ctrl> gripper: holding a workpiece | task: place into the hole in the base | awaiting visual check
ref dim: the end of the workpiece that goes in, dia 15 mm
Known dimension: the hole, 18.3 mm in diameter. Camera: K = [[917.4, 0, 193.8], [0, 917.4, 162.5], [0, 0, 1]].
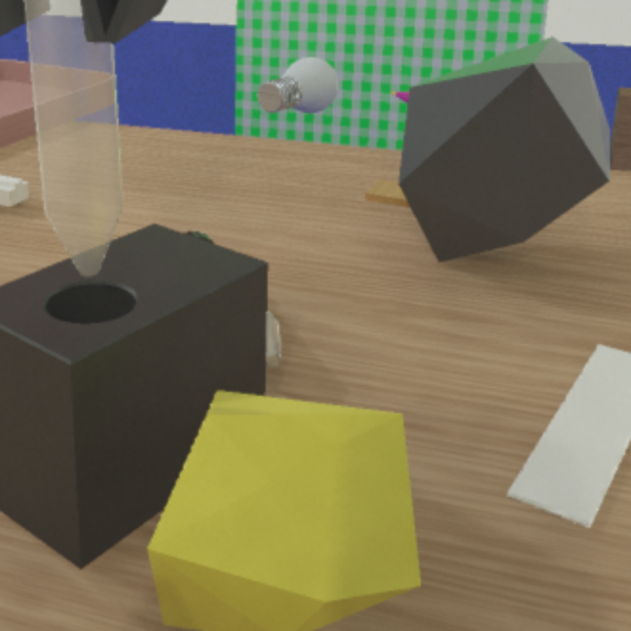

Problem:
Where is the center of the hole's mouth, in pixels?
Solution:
(90, 300)
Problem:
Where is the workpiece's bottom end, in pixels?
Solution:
(89, 271)
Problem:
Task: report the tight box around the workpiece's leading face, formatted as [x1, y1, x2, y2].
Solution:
[79, 267, 99, 276]
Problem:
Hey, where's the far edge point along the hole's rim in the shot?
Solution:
(89, 281)
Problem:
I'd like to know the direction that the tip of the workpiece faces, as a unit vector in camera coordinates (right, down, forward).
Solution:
[0.04, 0.94, 0.33]
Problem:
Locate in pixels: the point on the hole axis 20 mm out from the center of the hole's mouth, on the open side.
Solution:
(86, 209)
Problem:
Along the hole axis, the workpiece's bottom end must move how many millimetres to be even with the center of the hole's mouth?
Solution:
8.9 mm
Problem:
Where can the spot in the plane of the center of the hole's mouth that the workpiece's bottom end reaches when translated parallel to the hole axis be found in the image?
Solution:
(91, 312)
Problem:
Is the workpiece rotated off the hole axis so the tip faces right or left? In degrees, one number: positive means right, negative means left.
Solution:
+2
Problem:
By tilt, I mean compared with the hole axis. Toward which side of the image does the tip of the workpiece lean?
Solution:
Right
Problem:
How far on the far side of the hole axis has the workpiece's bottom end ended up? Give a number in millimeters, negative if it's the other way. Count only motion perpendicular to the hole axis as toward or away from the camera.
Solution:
-5.3
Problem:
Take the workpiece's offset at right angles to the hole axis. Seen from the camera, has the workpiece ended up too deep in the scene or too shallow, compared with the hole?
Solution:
Too shallow
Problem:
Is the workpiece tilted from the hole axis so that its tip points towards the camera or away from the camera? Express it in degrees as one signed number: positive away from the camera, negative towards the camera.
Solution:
+1
